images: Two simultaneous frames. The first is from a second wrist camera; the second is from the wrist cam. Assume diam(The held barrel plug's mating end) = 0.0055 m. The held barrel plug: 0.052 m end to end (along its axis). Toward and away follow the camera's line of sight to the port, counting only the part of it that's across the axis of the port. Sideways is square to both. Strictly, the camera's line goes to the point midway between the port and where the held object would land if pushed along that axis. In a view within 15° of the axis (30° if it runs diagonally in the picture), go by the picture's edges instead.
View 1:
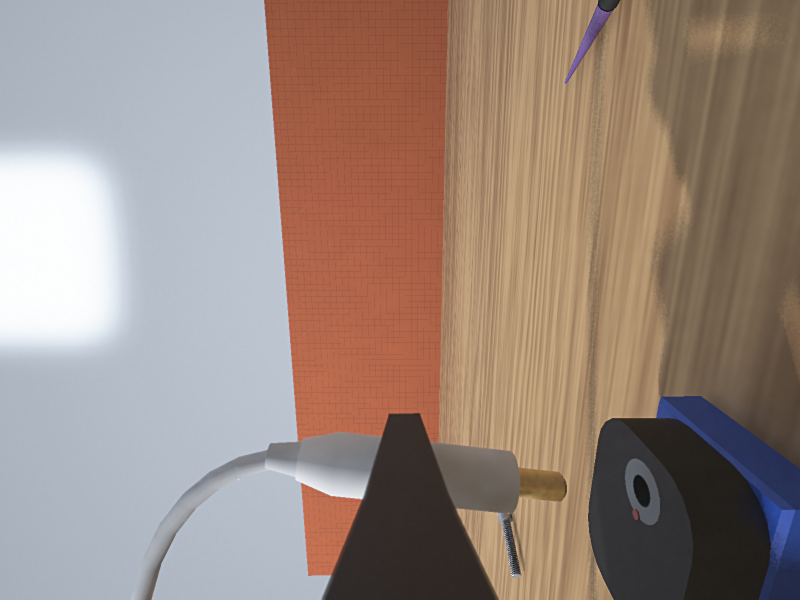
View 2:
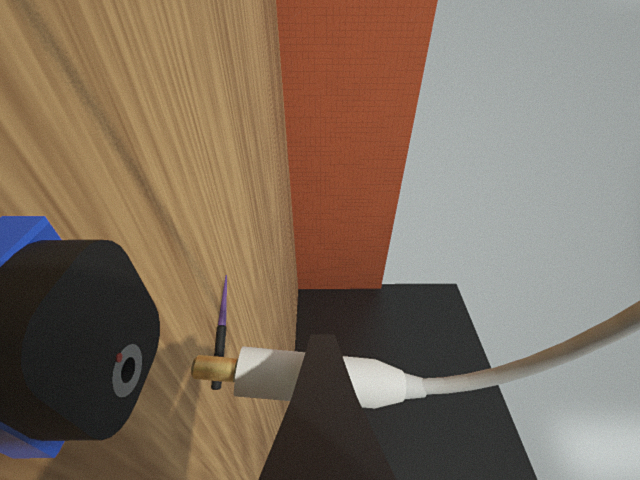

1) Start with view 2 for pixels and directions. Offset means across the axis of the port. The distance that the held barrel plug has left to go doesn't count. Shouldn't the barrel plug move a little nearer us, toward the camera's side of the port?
Yes
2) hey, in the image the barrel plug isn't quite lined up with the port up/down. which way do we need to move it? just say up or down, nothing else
down
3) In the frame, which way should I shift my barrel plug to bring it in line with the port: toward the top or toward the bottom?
bottom
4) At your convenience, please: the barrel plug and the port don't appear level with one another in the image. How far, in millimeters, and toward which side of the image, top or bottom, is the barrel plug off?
Toward the top, 1 mm
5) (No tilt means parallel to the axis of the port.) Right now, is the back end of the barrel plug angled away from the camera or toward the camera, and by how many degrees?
Away from the camera, 7.1 degrees
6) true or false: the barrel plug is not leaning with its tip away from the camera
true
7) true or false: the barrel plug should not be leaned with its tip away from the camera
false
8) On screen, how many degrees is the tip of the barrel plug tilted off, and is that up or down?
5.4°, up
